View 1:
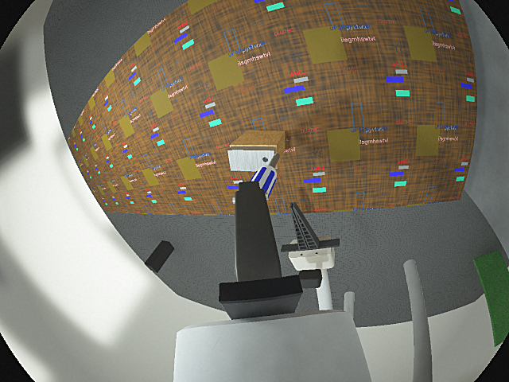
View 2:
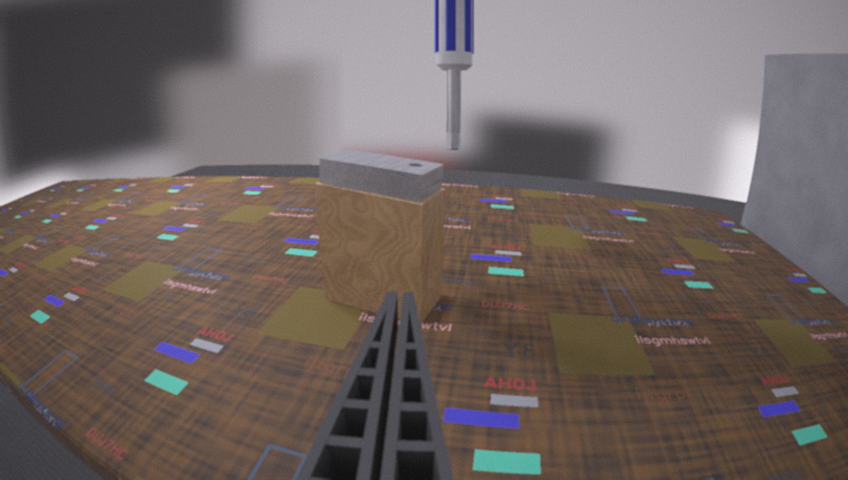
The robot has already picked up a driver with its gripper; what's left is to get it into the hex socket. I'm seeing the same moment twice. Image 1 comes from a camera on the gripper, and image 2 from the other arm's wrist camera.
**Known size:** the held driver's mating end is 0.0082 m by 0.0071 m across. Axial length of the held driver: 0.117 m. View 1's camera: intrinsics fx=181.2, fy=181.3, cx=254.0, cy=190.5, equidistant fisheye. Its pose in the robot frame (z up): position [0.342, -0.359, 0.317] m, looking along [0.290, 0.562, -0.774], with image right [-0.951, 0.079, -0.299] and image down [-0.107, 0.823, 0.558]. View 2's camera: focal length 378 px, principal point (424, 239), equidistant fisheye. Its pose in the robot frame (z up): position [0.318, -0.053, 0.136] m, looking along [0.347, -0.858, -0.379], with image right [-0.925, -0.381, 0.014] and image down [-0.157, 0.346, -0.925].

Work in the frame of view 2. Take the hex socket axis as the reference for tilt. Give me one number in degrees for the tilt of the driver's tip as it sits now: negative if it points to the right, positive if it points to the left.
-5°
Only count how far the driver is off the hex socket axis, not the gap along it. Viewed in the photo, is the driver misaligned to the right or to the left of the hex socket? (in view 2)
Right
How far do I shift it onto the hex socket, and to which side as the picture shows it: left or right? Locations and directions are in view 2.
21.3 mm to the left
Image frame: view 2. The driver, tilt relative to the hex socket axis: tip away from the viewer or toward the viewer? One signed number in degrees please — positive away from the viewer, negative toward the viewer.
-2
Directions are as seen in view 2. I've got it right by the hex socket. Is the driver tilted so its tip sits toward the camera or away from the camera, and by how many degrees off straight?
Tip toward the camera, 2°
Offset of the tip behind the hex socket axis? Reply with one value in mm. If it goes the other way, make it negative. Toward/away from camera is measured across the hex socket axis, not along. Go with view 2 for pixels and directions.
4.7
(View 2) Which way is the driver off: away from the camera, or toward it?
away
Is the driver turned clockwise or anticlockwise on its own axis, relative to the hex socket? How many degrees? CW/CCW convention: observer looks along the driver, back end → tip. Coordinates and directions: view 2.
Hard to tell from this view: probably between 29° clockwise and 5° anticlockwise. I'd look again from closer, or from another side.
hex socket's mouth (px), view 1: (265, 159)
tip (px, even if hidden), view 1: (277, 155)
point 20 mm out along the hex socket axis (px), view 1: (262, 166)
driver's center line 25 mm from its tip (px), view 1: (272, 163)
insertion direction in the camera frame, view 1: [0.23, -0.56, 0.79]
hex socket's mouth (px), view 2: (415, 164)
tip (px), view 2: (453, 149)
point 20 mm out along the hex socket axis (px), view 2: (418, 131)
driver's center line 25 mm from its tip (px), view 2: (453, 107)
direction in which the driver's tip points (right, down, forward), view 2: [0.00, 0.93, 0.37]
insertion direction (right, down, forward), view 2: [-0.08, 0.91, 0.40]
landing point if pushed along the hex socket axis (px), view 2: (451, 166)
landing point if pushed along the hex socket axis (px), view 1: (278, 152)
